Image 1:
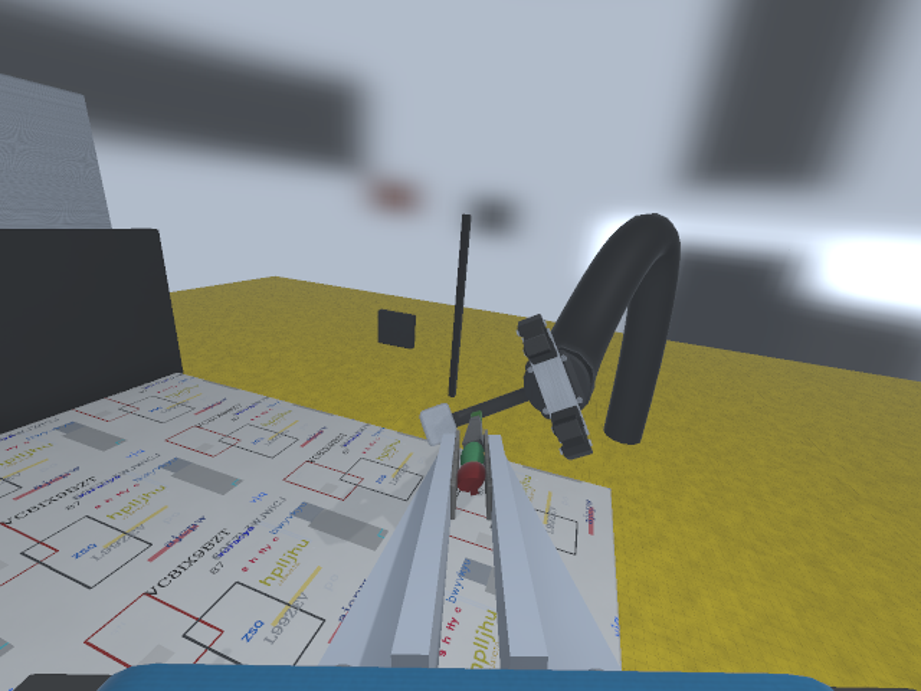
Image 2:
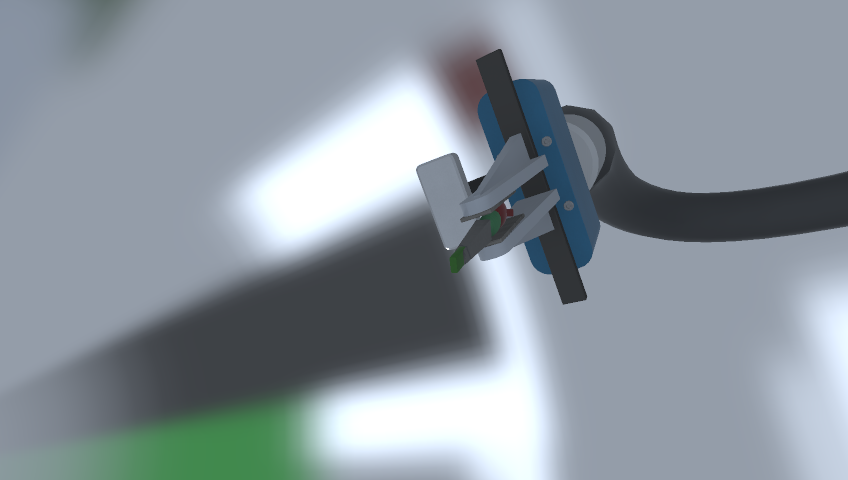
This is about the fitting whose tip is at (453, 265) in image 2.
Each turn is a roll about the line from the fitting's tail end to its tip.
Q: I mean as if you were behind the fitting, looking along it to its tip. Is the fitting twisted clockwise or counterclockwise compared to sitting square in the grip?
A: Counterclockwise
